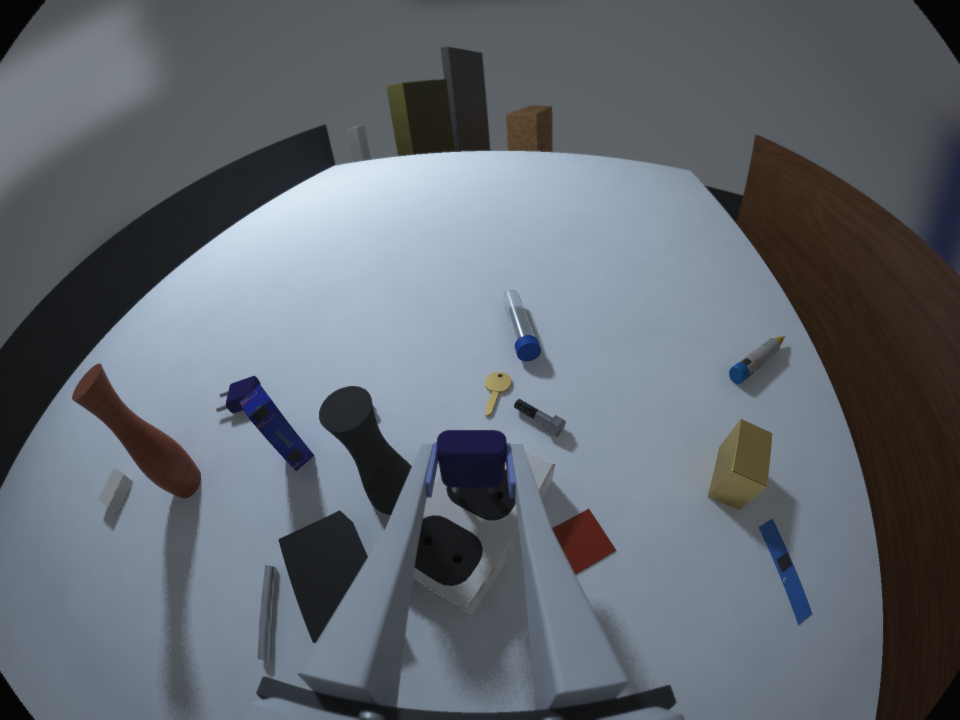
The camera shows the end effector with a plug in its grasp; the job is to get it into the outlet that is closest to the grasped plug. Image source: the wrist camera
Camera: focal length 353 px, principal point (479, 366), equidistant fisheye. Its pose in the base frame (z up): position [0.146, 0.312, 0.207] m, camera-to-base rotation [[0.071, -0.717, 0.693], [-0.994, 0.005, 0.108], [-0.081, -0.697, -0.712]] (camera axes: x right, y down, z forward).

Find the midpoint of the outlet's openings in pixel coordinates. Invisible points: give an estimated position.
(483, 488)
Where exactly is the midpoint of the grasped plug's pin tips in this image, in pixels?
(473, 489)
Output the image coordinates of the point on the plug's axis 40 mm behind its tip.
(471, 450)
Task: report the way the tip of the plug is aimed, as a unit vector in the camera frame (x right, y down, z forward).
[0.00, 0.74, 0.67]
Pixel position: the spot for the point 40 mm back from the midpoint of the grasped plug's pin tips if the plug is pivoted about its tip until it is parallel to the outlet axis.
(464, 454)
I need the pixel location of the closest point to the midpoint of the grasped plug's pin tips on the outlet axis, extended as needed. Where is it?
(483, 485)
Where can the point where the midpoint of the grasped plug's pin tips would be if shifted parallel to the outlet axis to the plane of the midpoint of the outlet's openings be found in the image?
(473, 492)
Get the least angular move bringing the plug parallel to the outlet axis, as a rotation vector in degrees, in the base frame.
[-4, -4, 0]
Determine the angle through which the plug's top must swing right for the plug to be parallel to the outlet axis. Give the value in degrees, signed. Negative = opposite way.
-5
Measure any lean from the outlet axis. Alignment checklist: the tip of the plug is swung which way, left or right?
left
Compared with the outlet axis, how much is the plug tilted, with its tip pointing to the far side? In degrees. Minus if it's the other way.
-2
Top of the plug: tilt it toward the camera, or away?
Toward
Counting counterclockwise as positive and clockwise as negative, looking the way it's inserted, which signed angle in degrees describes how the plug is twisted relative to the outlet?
31°
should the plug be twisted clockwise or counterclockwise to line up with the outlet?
clockwise
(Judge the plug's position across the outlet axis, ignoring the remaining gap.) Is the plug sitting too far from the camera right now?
No
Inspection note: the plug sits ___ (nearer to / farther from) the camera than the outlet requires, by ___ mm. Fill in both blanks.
Nearer to, 1 mm
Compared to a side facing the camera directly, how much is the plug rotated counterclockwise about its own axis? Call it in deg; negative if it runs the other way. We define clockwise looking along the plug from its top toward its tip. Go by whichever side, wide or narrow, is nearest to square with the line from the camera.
-2
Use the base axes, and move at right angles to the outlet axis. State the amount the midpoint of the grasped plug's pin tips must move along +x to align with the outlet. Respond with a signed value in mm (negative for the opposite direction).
+3
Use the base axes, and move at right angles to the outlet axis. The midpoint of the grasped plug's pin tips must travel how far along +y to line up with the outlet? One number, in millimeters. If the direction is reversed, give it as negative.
-6
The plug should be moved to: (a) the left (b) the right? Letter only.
b
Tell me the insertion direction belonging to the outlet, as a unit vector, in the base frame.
[0.00, 0.00, -1.00]
